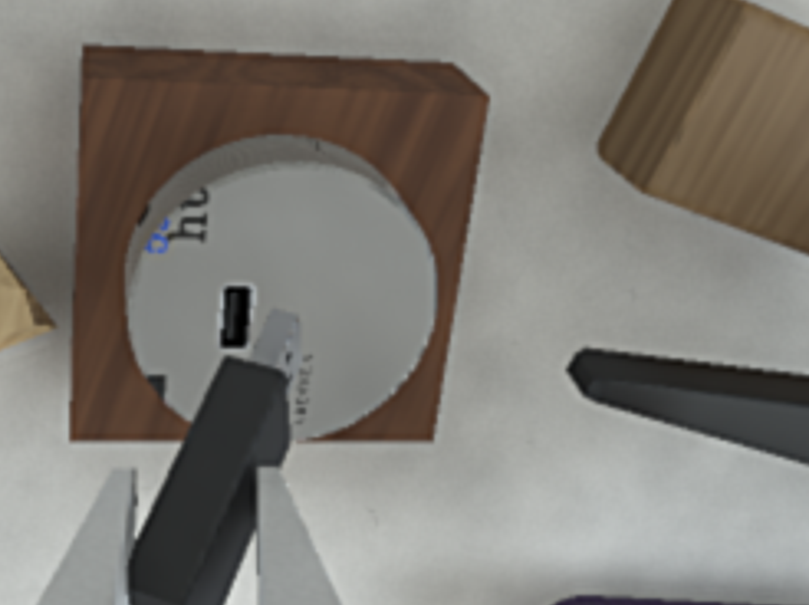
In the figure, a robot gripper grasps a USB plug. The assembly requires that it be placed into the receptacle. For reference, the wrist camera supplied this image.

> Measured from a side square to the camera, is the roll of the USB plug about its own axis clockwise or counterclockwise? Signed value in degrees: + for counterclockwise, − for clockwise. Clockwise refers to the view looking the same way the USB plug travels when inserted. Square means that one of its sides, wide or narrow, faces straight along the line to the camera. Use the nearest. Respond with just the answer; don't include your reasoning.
16
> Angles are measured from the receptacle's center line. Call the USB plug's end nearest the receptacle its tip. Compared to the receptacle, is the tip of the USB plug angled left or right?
Right.
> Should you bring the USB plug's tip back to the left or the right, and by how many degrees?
The left, 34°
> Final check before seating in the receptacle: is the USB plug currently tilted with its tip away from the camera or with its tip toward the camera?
It is tilted with its tip 19° toward the camera.
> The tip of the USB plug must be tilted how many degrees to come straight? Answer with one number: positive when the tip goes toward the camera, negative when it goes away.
-19°
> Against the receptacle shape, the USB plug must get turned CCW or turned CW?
CW
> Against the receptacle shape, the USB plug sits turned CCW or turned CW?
CCW
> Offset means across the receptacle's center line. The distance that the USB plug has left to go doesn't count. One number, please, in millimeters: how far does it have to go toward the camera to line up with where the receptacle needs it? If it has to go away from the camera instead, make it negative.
-15.5 mm
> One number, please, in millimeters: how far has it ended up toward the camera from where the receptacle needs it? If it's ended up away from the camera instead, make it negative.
+15.5 mm
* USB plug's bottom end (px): x=287, y=334
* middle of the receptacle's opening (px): x=235, y=317
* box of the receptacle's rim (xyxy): [219, 286, 252, 347]
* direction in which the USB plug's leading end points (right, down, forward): [0.36, -0.69, 0.62]
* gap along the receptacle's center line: 38.9 mm
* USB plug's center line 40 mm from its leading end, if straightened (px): x=342, y=492
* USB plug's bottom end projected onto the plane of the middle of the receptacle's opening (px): x=251, y=233
